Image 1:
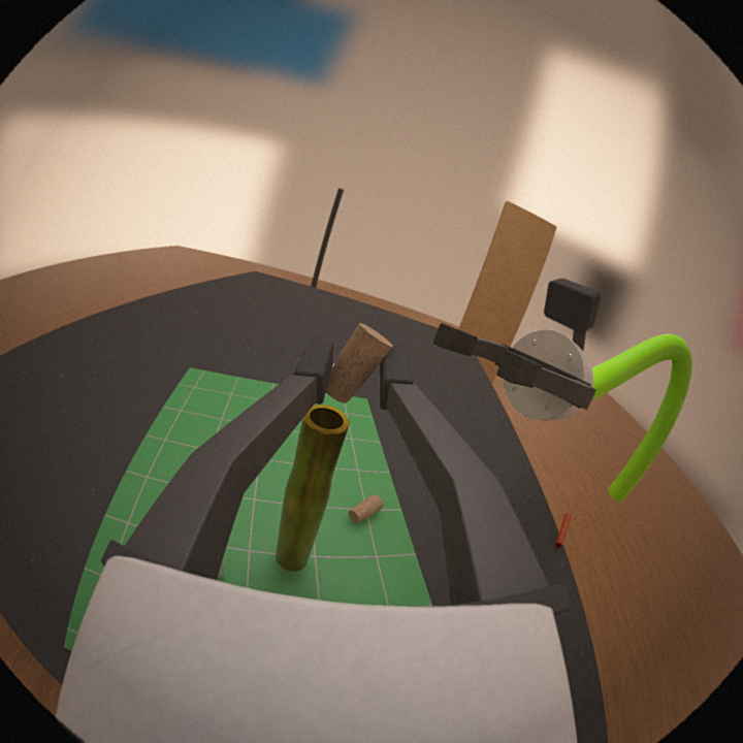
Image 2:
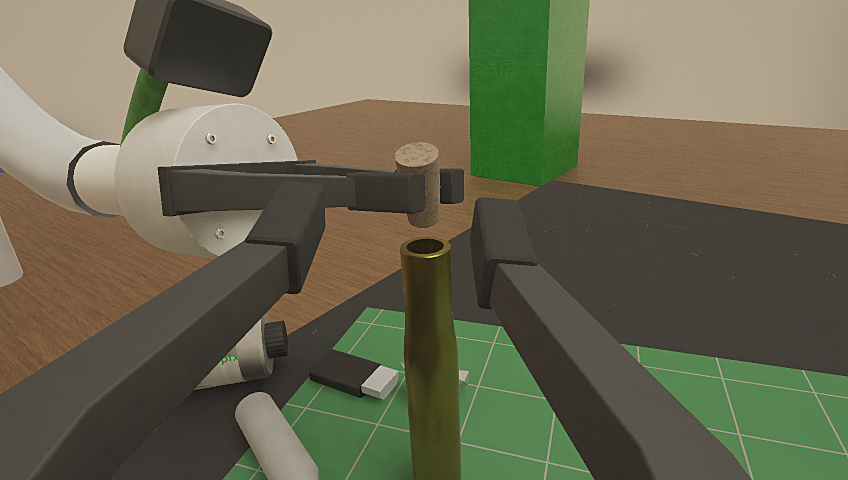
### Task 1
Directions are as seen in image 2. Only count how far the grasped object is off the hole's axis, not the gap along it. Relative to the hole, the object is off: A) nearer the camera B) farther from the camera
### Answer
A
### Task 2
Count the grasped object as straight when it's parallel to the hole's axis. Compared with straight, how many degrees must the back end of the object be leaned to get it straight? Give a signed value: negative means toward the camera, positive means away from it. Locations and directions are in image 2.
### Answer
+19°
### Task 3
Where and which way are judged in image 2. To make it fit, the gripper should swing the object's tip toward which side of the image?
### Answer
Left
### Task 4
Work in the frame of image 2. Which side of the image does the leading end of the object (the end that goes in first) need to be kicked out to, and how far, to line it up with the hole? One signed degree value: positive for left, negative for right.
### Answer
3°
